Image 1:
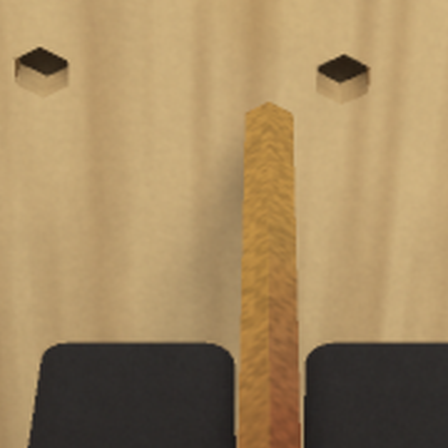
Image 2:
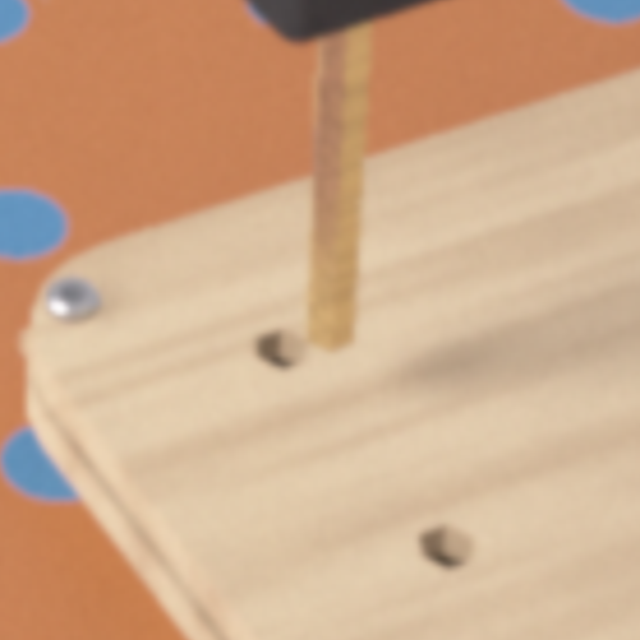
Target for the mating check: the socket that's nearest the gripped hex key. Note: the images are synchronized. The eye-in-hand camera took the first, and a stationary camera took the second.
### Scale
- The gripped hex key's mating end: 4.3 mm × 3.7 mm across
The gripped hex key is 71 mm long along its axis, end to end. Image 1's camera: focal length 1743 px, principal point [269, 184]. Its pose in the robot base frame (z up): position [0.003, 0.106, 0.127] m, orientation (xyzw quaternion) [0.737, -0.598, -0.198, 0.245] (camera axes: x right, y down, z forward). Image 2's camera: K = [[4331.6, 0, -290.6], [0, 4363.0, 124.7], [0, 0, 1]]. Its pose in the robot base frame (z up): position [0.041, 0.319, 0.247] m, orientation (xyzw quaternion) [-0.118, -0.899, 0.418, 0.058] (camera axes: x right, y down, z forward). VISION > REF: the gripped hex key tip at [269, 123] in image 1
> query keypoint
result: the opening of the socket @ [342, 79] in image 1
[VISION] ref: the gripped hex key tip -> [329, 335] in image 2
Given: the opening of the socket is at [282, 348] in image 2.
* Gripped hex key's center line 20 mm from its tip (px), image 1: [269, 272]
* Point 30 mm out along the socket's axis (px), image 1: [358, 324]
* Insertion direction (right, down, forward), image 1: [0.00, -0.60, 0.80]
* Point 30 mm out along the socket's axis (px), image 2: [318, 58]
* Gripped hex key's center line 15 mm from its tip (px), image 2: [336, 195]
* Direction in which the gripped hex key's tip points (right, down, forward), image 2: [0.06, 0.74, 0.67]
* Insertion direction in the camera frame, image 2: [0.00, 0.77, 0.64]
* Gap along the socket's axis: 0.65 cm
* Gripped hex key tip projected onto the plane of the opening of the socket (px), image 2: [322, 395]
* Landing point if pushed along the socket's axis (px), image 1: [269, 77]

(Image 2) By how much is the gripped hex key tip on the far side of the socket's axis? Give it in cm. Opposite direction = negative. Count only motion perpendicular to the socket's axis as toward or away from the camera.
-0.48

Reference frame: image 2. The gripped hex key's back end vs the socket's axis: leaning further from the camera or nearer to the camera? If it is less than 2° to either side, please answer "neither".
Nearer

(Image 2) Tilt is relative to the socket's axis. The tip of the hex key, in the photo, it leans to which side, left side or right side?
right

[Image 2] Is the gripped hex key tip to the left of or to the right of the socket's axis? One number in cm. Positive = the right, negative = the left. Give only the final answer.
+0.35
